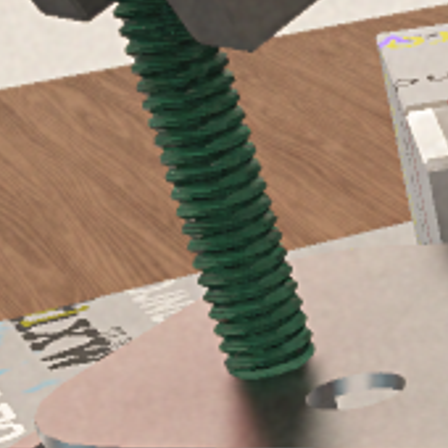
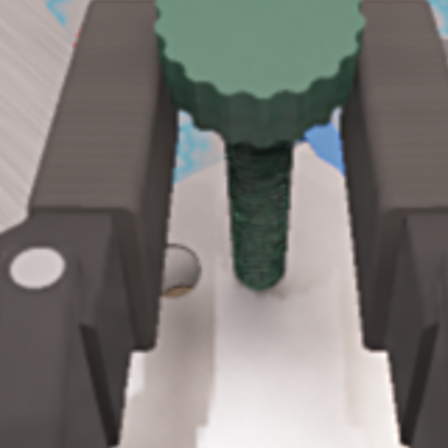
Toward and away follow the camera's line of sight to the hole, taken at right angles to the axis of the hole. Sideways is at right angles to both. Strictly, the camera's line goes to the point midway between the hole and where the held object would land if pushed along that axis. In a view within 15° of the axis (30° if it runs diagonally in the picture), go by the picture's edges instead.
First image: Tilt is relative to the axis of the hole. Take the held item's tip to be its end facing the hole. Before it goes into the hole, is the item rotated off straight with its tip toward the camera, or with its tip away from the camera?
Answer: It's rotated with its tip away from the camera.

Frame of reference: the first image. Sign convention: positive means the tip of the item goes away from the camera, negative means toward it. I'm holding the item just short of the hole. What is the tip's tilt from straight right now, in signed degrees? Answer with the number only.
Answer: 2

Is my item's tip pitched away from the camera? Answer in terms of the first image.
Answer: Yes.

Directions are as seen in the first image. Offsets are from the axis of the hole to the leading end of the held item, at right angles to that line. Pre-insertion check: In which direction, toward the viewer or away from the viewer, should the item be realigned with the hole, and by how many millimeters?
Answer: Toward the viewer, 13.5 mm

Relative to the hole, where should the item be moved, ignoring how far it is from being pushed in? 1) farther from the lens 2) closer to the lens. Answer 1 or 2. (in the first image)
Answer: 2

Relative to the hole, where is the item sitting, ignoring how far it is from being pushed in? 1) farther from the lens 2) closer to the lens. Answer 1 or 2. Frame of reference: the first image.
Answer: 1

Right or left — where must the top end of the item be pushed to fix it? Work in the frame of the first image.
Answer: It must be pushed to the right.

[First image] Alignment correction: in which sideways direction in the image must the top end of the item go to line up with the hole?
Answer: Right

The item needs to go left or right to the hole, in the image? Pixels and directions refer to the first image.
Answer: Right
